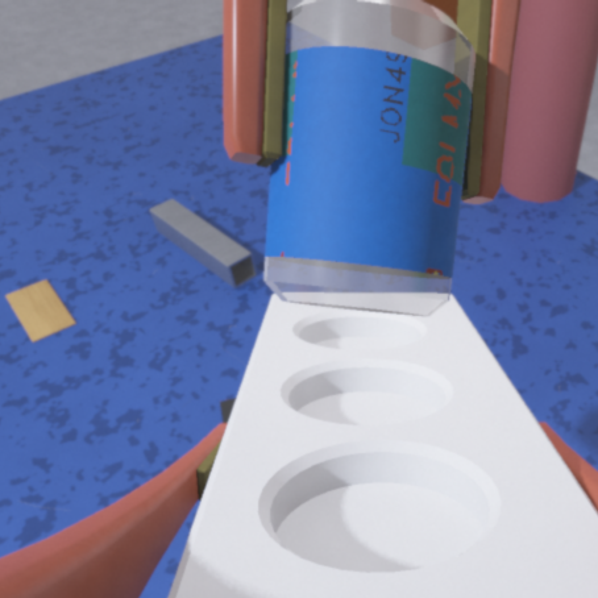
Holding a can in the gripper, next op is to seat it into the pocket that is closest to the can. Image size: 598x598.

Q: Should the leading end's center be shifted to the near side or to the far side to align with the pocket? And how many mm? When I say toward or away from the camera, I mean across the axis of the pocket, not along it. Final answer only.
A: Near side, 1 mm

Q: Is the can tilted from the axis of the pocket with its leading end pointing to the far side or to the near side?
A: Near side

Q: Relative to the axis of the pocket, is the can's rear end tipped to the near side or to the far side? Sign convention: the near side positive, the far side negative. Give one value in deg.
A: -14

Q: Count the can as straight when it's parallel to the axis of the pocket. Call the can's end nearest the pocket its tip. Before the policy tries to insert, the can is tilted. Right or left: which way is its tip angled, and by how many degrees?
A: Left, 5 degrees

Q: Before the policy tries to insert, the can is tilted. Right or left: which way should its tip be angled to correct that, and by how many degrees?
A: Right, 5 degrees
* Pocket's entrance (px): (381, 494)
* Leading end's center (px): (357, 308)
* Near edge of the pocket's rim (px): (383, 564)
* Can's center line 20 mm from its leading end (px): (372, 125)
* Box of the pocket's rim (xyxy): [269, 444, 489, 564]
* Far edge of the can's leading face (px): (356, 307)
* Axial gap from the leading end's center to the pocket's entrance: 24 mm
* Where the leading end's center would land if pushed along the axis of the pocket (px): (358, 492)
